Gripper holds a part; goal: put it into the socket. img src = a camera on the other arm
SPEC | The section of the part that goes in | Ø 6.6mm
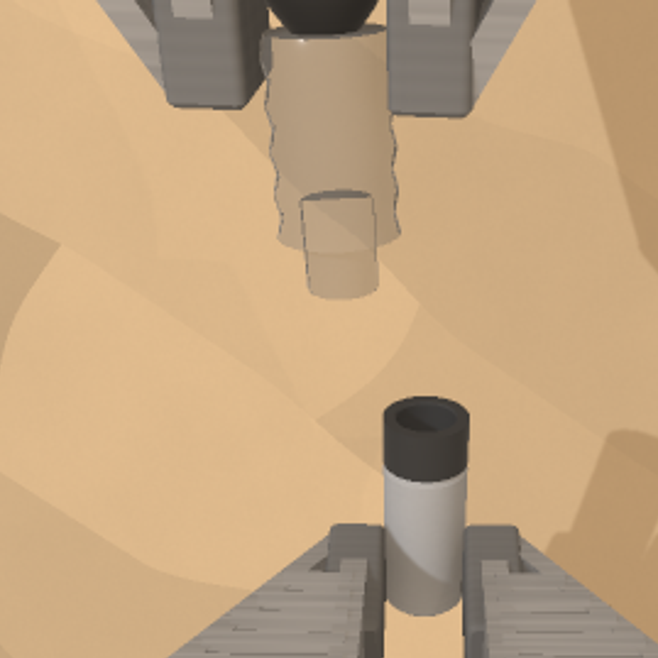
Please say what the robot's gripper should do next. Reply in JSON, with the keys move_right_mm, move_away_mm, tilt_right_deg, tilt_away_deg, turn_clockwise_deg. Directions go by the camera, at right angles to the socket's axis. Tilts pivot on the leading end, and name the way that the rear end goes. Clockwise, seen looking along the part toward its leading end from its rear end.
{"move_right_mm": 8.5, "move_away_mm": 17.5, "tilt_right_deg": 2, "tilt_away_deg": -3, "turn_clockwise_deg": 0}
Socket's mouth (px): (426, 416)
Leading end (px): (343, 288)
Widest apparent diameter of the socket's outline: 59 px
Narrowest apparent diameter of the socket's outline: 28 px
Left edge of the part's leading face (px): (308, 289)
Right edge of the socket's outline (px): (455, 416)
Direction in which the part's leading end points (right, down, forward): [0.03, 0.82, 0.57]
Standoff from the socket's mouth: 22.9 mm
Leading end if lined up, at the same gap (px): (428, 224)
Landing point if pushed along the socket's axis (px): (350, 496)
